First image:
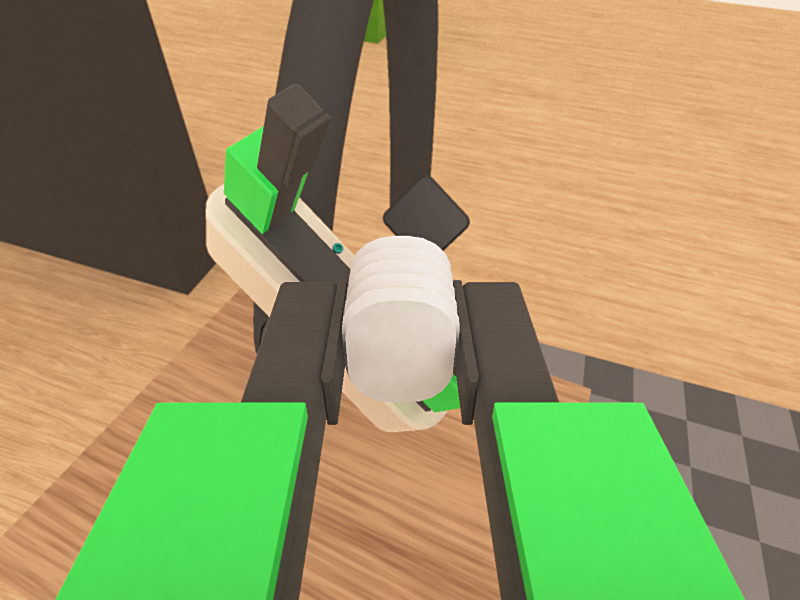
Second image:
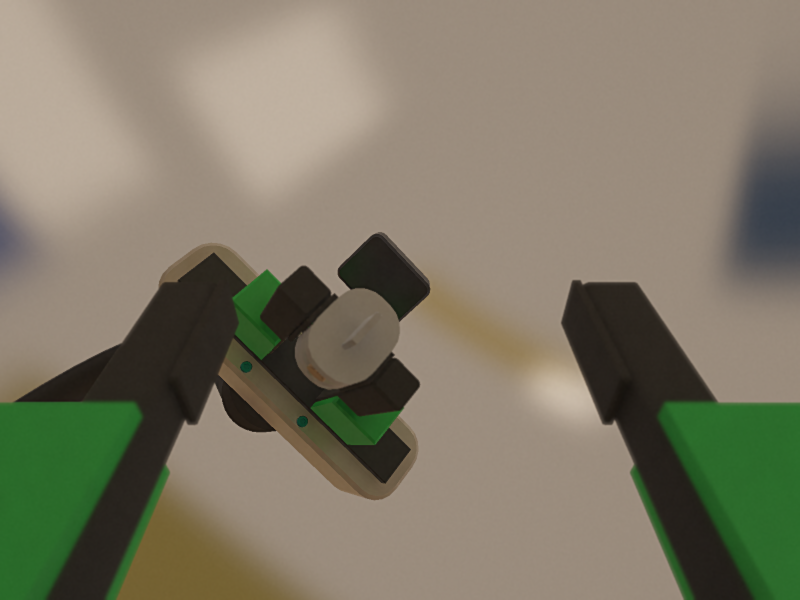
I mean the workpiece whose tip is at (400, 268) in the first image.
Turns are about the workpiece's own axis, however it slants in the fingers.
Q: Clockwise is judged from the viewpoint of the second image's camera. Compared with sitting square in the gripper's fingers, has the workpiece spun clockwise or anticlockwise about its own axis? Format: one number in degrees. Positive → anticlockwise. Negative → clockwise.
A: 1
